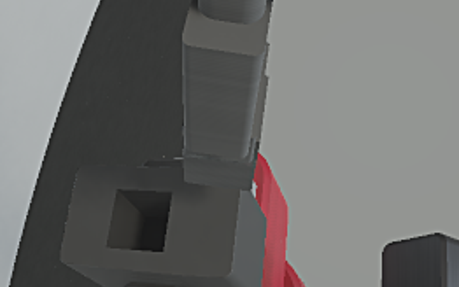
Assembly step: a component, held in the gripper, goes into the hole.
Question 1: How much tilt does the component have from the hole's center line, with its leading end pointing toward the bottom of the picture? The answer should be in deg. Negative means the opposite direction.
2

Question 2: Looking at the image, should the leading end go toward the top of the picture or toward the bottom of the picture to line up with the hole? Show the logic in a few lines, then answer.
Leading end at (222, 158), hole at (139, 219)
Gap along the axis ≈ 19.0 mm
Pushed straight in, it lands at (240, 189)
Its miss has a component of 34.4 px toward the top of the picture
Scale that way ≈ 3.66 px/mm
Offset = 34.4 / 3.66 = 9.4 mm
So: Down

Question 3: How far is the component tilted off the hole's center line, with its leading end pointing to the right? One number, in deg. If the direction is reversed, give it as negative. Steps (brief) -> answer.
Leading end at (222, 158)
50 mm back along its center line: (233, 19)
If it were straight, that would be at (149, 24)
The difference has a component of 79.3 px to the right
At about 5.87 px/mm, that's 79.3 / 5.87 = 13.5 mm
Its tail end leans asin(13.5 / 50) = 16° that way, so its leading end points to the left
So: -16

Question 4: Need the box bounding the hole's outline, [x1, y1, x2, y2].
[106, 189, 172, 252]

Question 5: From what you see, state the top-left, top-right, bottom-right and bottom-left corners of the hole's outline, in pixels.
(116, 189), (172, 191), (163, 252), (106, 247)

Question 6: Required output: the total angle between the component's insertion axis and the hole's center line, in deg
16
